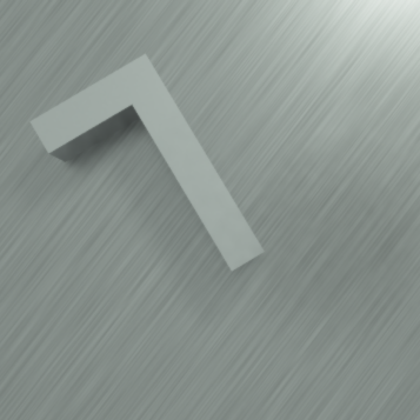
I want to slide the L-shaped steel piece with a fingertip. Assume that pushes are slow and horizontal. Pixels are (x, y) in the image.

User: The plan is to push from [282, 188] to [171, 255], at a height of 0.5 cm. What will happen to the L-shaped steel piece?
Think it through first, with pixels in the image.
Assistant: In the image, it goes mostly left.
The center of mass is at [160, 151].
The push's line passes below the center of mass.
Pushing left, below the center of mass, turns it clockwise.
Answer: It slides, and turns clockwise by about 35° (seen from above).
